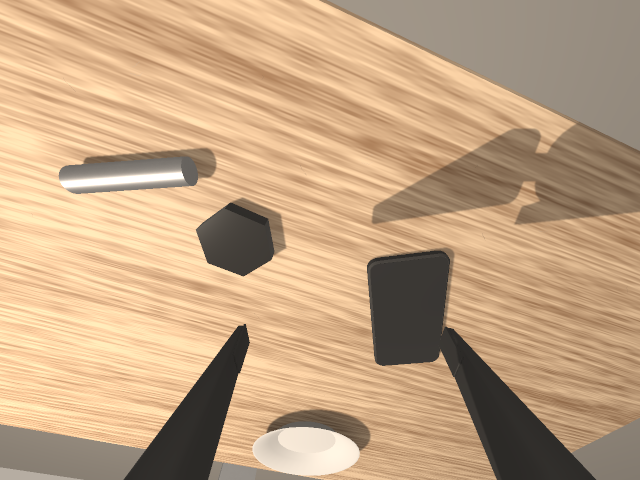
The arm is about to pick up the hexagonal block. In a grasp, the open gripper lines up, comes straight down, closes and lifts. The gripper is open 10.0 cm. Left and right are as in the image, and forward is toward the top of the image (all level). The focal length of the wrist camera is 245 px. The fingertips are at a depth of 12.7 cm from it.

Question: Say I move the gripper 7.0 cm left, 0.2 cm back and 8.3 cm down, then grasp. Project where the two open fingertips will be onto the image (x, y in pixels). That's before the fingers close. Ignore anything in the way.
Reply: (191, 250) and (312, 251)

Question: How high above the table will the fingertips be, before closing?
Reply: 0.8 cm

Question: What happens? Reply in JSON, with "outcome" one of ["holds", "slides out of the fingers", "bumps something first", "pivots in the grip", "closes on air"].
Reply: {"outcome": "holds"}

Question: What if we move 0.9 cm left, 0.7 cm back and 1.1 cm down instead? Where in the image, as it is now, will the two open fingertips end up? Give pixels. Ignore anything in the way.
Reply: (238, 326) and (413, 328)

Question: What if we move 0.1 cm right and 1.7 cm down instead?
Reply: (258, 309) and (431, 311)

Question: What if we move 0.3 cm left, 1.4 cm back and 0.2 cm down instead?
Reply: (246, 347) and (427, 350)

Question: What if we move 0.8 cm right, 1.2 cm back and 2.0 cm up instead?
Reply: (257, 384) and (470, 388)

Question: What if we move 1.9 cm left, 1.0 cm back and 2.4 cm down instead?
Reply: (231, 311) and (391, 313)

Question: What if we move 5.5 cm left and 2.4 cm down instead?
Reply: (170, 299) and (333, 300)
